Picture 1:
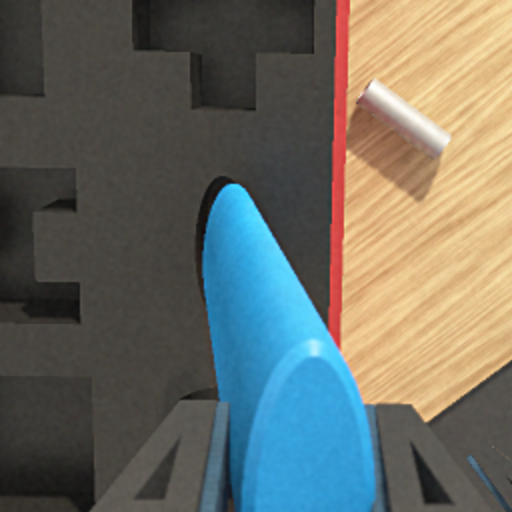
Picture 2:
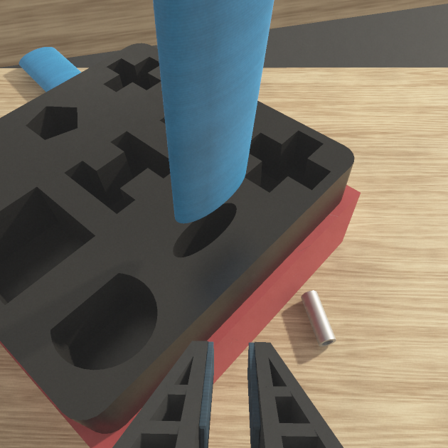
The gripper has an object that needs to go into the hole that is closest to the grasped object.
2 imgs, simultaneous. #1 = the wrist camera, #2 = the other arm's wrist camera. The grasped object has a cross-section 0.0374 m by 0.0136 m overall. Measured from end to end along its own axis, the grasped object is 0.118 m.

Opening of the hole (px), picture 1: (223, 250)
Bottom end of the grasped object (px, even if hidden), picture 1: (232, 264)
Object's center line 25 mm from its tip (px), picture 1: (241, 291)
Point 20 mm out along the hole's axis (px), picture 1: (215, 266)
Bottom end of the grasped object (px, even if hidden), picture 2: (211, 194)
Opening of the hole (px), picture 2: (205, 229)
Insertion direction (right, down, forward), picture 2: [0.02, 0.51, 0.86]
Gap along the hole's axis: 24 mm
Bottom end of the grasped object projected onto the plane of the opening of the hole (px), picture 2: (215, 232)
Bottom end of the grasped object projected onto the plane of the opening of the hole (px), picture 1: (240, 245)

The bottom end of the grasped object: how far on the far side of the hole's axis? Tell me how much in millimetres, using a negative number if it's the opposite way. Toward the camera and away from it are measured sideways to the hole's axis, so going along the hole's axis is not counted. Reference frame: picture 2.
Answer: -2

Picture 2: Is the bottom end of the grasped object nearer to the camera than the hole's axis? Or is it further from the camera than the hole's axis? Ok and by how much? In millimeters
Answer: 2 mm nearer

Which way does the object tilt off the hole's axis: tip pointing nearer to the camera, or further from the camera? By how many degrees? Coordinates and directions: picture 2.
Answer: 7° further

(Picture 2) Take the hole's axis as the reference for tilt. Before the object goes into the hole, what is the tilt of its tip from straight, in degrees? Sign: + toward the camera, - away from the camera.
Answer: -7°

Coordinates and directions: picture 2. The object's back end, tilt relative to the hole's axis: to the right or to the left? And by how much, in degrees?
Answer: 5° right

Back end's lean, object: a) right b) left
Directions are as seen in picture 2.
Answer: a

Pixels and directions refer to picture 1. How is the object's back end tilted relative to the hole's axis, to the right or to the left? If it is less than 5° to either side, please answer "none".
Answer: Right

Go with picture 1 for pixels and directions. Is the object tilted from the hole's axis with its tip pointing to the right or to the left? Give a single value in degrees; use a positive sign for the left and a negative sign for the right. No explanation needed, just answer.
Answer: 8
